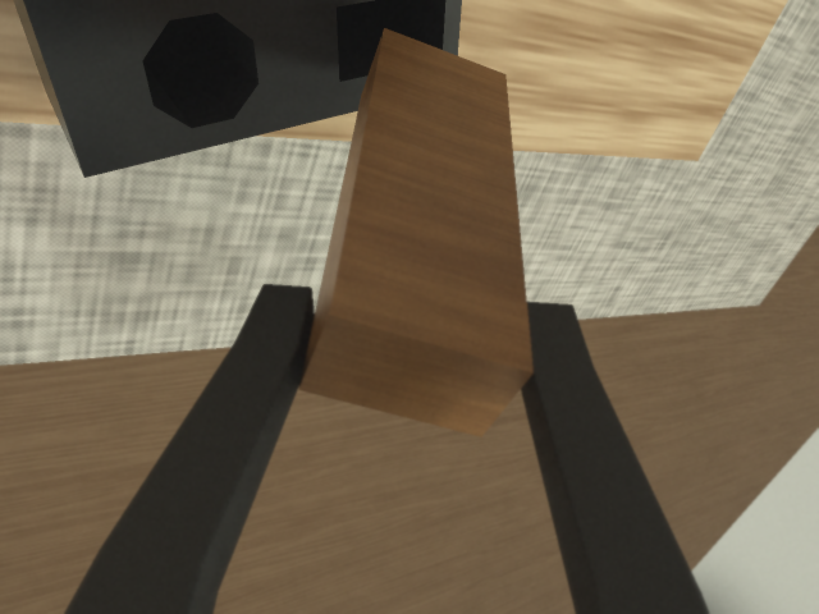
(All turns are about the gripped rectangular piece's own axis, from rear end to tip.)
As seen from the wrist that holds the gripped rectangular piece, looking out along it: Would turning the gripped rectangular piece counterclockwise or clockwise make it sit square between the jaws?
counterclockwise
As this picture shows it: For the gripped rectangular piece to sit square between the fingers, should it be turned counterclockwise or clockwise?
counterclockwise
